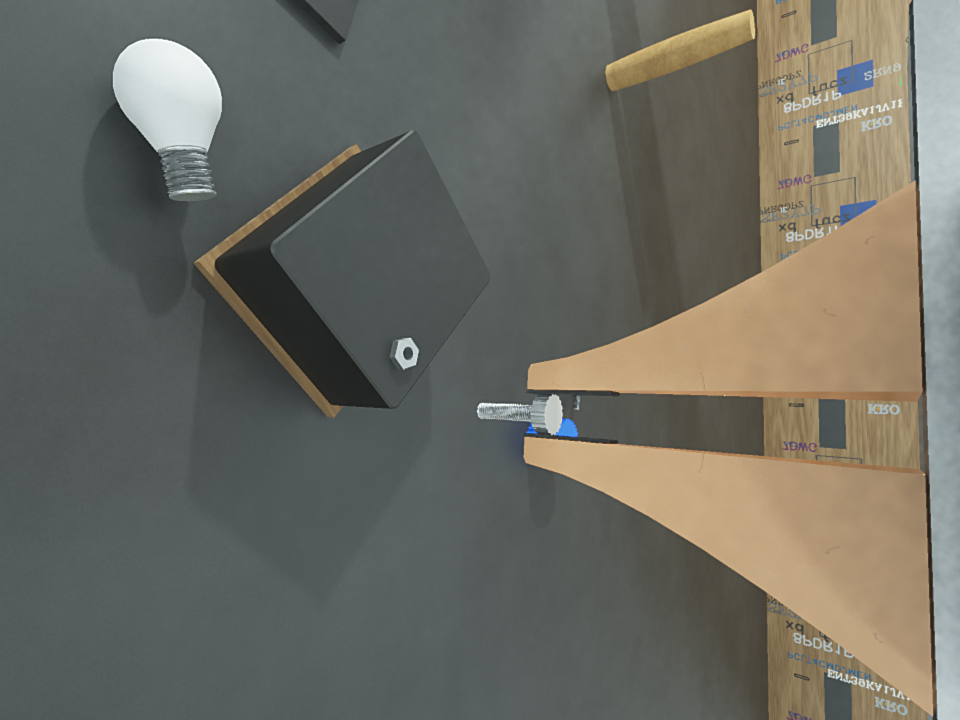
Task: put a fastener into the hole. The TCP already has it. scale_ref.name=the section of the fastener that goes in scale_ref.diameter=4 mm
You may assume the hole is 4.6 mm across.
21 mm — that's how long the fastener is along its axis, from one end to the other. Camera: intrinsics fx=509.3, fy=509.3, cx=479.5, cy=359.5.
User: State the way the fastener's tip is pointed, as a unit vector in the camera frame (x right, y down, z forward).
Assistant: [-0.82, 0.01, 0.57]
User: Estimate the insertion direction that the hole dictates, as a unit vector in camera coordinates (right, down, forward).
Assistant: [-0.79, 0.02, 0.62]
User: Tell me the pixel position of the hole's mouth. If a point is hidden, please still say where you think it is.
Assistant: [408, 353]
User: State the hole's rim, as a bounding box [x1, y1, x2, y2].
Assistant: [403, 346, 413, 360]
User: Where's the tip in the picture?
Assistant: [481, 410]
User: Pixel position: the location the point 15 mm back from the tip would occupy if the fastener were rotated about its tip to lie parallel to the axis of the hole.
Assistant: [530, 413]
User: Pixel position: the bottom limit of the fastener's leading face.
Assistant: [481, 418]
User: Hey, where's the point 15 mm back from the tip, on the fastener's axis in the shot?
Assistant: [532, 413]
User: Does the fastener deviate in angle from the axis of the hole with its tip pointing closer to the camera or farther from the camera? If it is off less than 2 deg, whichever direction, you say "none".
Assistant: Closer
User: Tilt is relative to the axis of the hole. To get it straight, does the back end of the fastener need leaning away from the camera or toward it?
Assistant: Toward the camera
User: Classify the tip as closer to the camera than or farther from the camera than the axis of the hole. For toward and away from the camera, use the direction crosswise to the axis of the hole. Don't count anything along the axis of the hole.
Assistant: Closer
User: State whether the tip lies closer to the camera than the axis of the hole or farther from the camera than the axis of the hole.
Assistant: Closer
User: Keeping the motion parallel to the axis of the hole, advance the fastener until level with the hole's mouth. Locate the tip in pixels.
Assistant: [379, 405]
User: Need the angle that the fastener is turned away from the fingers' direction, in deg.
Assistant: 5
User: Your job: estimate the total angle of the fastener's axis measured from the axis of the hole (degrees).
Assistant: 3
